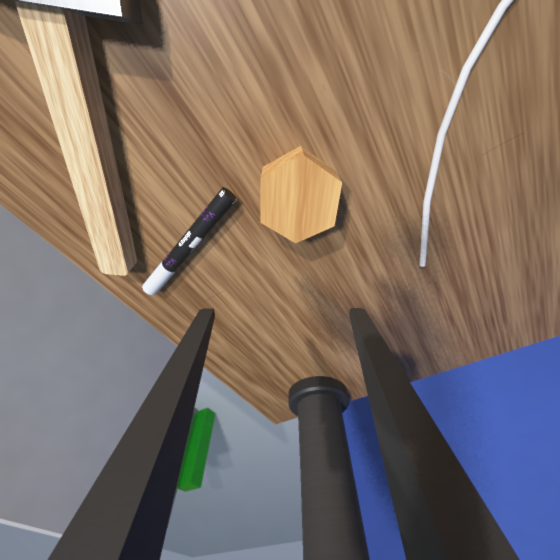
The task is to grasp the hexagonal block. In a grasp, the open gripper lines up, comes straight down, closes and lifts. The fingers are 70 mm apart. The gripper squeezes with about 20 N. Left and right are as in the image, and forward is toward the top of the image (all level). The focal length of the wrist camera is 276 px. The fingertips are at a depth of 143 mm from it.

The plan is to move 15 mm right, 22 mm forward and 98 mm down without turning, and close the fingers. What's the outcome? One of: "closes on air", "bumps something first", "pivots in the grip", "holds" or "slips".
closes on air
